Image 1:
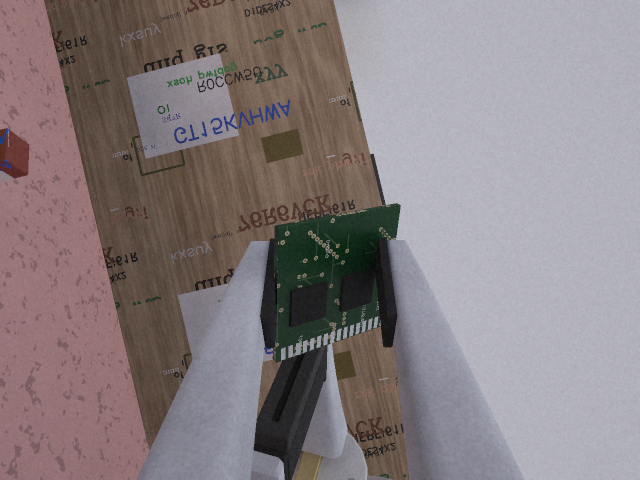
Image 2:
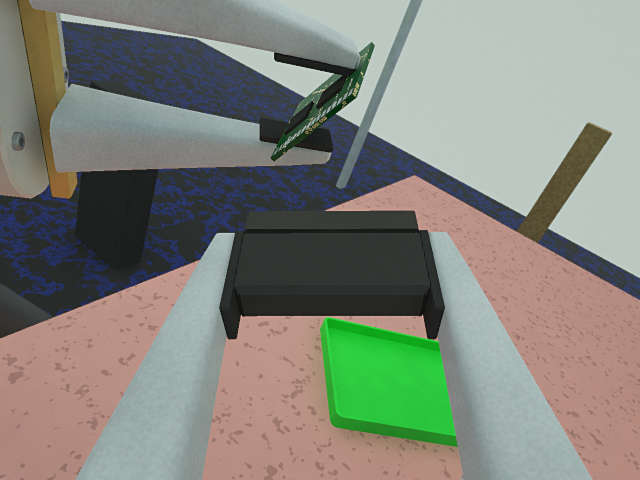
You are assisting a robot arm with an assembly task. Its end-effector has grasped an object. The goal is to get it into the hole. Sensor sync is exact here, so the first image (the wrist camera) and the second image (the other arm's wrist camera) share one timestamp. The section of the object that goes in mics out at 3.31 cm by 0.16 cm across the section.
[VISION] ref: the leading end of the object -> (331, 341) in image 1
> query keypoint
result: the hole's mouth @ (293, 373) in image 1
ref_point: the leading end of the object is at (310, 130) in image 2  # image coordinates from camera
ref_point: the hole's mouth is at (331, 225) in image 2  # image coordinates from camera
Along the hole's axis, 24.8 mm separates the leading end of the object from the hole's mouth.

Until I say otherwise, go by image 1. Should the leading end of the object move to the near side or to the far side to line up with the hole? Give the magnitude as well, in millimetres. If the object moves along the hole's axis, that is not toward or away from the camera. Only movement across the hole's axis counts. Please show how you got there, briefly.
Image 1: leading end at (331, 341), hole at (293, 373)
Image 2: leading end at (310, 130), hole at (331, 225)
Let g be the gap along the axis, d the offset away from image 1's camera, and s the offset to the right in image 1
s ≈ 10.7 mm
In image 1 it looks 7.2 mm out along the axis: 0.61 g + 0.79 d - 0.05 s = 7.2
In image 2 it looks 26.2 mm out along the axis: 0.67 g - 0.21 d + 0.71 s = 26.2
Solving: g = 24.8 mm, d = -9.4 mm
So: Far side, 9.4 mm

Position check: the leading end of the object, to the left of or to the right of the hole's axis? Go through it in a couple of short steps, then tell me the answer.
Leading end at (331, 341), hole at (293, 373)
Gap along the axis ≈ 24.8 mm
Pushed straight in, it lands at (329, 399)
Its miss has a component of 35.8 px right
Scale that way ≈ 3.36 px/mm
Offset = 35.8 / 3.36 = 10.7 mm
So: Right

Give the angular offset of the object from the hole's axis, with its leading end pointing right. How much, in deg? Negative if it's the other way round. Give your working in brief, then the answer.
Leading end at (331, 341)
30 mm back along its center line: (340, 236)
If it were straight, that would be at (335, 250)
The difference has a component of 6.7 px right
At about 4.44 px/mm, that's 6.7 / 4.44 = 1.5 mm
Its rear end leans asin(1.5 / 30) = 3° that way, so its leading end points left
So: -3

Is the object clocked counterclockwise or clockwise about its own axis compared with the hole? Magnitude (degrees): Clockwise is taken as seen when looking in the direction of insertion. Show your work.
Across its leading end, its midline runs from (274, 361) to (382, 324)
Matched to the hole, that would run from (314, 384) to (345, 307)
So it's rolled about 43° clockwise
So: Clockwise, 43°

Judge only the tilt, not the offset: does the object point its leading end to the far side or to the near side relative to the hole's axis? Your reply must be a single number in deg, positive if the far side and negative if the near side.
-11

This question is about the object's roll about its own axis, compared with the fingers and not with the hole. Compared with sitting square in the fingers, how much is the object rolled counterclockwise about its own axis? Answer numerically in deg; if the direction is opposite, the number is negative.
32

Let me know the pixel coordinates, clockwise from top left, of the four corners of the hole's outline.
(306, 332), (312, 333), (278, 422), (271, 420)

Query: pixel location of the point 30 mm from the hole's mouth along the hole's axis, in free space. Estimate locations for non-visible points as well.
(291, 302)

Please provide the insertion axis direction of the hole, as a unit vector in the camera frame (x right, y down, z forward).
[-0.01, 0.80, 0.60]

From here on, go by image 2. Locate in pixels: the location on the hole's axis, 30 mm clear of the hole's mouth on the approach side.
(331, 159)

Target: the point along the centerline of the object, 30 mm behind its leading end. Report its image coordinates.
(331, 83)

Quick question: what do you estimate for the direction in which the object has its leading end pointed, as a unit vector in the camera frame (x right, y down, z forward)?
[-0.21, 0.68, -0.71]

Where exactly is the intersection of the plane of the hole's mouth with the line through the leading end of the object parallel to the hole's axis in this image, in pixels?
(306, 185)
